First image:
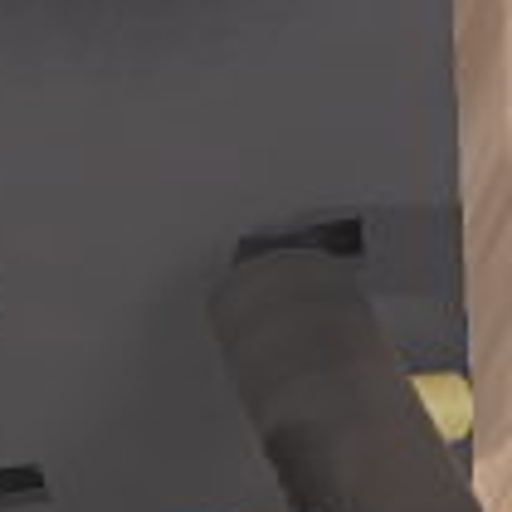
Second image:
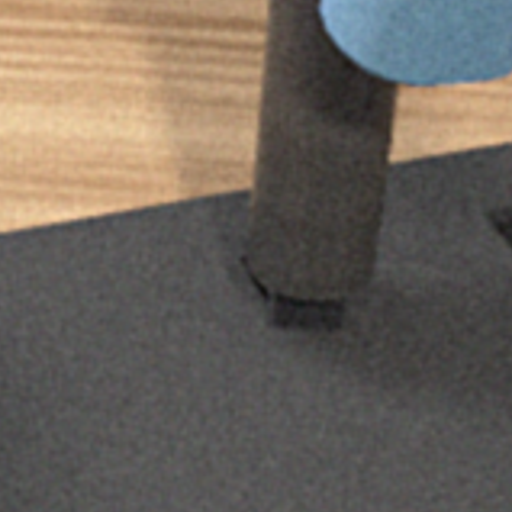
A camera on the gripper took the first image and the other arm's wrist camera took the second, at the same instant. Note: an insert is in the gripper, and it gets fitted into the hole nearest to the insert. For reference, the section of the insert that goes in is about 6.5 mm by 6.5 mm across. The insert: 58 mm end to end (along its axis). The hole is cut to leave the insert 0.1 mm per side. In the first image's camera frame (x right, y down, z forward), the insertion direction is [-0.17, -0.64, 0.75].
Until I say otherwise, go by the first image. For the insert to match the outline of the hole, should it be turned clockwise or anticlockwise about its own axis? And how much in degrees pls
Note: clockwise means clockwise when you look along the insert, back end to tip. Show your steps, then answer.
Across its tip, its midline runs from (230, 262) to (292, 258)
Matched to the hole, that would run from (229, 271) to (293, 249)
So it's rolled about 21° clockwise
Answer: Anticlockwise, 21 degrees
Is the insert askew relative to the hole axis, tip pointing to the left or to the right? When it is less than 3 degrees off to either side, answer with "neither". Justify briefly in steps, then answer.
Tip at (262, 260)
20 mm back along its center line: (337, 411)
If it were straight, that would be at (286, 419)
The difference has a component of 51.8 px to the right
At about 11.69 px/mm, that's 51.8 / 11.69 = 4.4 mm
Its back end leans asin(4.4 / 20) = 13° that way, so its tip points to the left
Answer: Left
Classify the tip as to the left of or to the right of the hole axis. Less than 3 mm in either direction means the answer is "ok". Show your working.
Tip at (262, 260), hole at (330, 248)
Gap along the axis ≈ 1.1 mm
Pushed straight in, it lands at (260, 252)
Its miss has a component of 69.0 px to the left
Scale that way ≈ 10.37 px/mm
Offset = 69.0 / 10.37 = 6.7 mm
Answer: Left
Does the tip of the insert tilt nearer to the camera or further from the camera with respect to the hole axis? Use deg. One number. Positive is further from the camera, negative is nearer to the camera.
-3
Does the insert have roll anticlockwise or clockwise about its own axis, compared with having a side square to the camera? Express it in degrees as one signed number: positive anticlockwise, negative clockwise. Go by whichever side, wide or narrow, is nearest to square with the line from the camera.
-33
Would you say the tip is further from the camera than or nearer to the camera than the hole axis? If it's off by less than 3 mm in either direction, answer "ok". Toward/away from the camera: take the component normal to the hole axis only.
ok
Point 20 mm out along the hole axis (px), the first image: (362, 403)
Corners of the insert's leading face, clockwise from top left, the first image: (237, 235), (301, 233), (285, 283), (223, 287)
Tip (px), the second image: (304, 310)
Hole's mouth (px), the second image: (283, 272)
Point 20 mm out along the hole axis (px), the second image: (317, 100)
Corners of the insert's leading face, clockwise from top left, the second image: (267, 293), (335, 295), (342, 328), (272, 326)
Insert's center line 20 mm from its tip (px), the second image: (326, 110)
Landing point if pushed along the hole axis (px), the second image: (302, 319)
